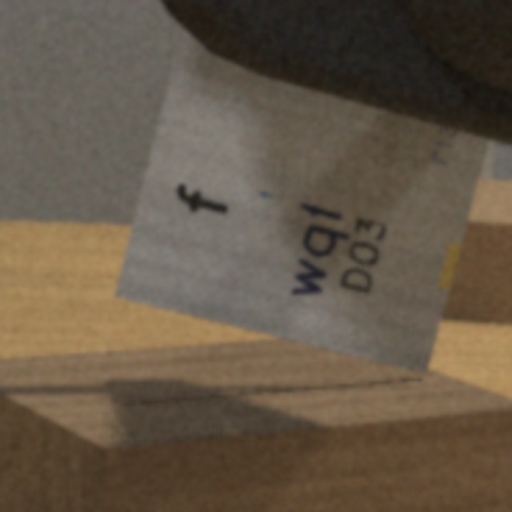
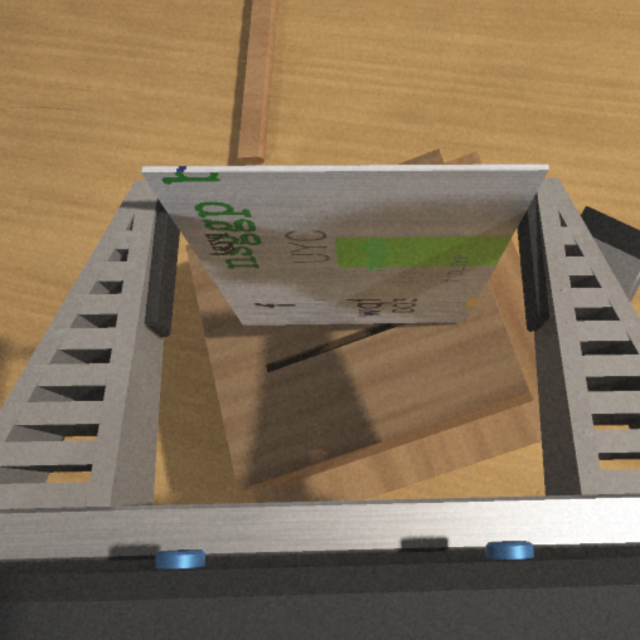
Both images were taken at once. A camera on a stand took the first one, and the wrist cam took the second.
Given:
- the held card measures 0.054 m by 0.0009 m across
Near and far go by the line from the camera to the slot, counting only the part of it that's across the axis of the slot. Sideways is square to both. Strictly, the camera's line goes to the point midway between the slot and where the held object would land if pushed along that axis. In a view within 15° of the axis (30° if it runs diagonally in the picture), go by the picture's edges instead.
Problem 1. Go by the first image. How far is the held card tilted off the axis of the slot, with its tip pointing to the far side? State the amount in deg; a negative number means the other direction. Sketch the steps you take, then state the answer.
If it were straight, the held card would be seen about 79° from end-on
It's seen about 86° from end-on
Its tail end leans 86 - 79 = 7° to the far side, so its tip points to the near side
Final answer: -7

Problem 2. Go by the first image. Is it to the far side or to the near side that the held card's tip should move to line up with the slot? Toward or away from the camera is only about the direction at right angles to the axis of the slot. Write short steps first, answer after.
The first image: tip at (273, 336), slot at (276, 391)
The second image: tip at (354, 322), slot at (365, 333)
Let g be the gap along the axis, d the offset away from the first image's camera, and s the offset to the right in the first image
s ≈ -0.7 mm
In the first image it looks 9.1 mm out along the axis: 0.98 g + 0.21 d = 9.1
In the second image it looks -1.0 mm across the axis (down is positive): -0.93 d - 0.36 s = -1.0
Solving: g = 9.0 mm, d = 1.3 mm
Final answer: near side

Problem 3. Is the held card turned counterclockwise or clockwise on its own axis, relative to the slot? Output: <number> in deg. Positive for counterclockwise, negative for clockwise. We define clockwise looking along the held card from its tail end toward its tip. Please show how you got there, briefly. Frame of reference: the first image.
Across its tip, its midline runs from (122, 299) to (418, 371)
Matched to the slot, that would run from (135, 305) to (402, 364)
So it's rolled about 16° clockwise
Final answer: -16

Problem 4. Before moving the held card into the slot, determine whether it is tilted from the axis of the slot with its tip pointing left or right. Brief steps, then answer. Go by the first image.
Tip at (273, 336)
30 mm back along its center line: (319, 158)
If it were straight, that would be at (277, 153)
The difference has a component of 42.6 px right
At about 6.17 px/mm, that's 42.6 / 6.17 = 6.9 mm
Its tail end leans asin(6.9 / 30) = 13° that way, so its tip points left
Final answer: left

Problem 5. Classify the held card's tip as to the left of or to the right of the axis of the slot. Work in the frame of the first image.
left

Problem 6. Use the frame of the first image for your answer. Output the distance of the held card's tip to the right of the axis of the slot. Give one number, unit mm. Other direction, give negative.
-0.7
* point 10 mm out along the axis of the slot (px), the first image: (278, 331)
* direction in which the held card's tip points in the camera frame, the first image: [-0.26, 0.96, 0.09]
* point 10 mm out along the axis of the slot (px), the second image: (355, 327)
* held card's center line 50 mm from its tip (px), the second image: (351, 255)
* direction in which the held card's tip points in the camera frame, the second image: [-0.03, 0.37, 0.93]
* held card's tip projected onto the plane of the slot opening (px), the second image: (364, 327)
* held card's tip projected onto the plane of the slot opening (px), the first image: (272, 389)

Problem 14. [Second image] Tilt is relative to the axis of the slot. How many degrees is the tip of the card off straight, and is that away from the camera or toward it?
10°, away from the camera

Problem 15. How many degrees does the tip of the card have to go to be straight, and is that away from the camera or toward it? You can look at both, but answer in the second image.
10°, toward the camera
